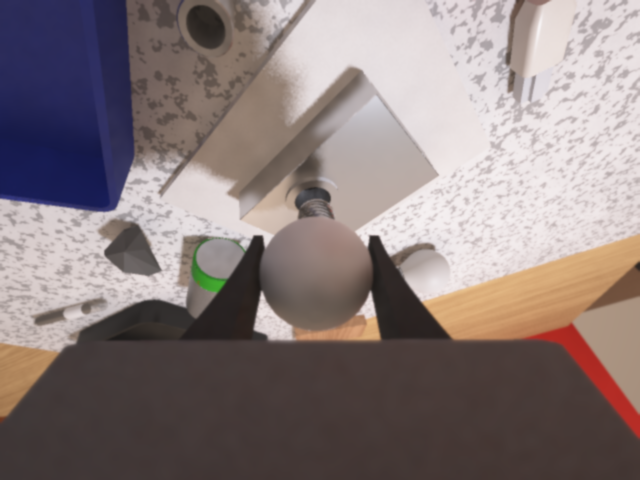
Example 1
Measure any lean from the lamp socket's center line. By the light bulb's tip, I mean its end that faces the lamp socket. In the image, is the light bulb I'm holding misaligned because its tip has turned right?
Yes
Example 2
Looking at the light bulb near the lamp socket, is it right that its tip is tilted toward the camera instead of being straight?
No
